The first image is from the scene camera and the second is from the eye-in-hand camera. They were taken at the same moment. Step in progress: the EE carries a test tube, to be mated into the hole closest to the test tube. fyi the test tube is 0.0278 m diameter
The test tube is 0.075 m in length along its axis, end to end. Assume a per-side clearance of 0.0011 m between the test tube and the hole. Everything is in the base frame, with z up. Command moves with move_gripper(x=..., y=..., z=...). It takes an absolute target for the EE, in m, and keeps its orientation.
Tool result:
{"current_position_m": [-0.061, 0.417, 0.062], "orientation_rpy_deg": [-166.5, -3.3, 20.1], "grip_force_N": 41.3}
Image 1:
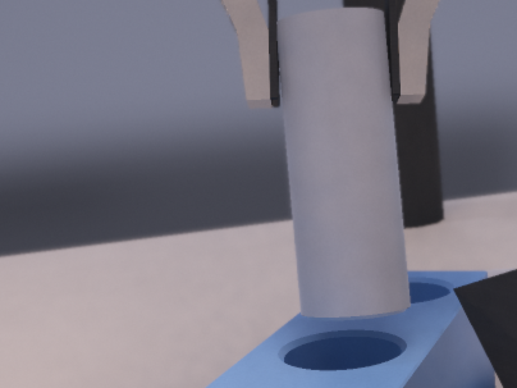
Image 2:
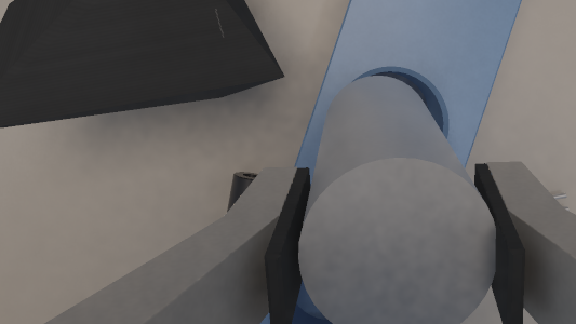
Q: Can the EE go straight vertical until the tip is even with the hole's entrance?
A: move_gripper(x=-0.061, y=0.417, z=0.053)
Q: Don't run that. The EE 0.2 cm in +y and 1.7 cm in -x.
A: move_gripper(x=-0.078, y=0.419, z=0.062)
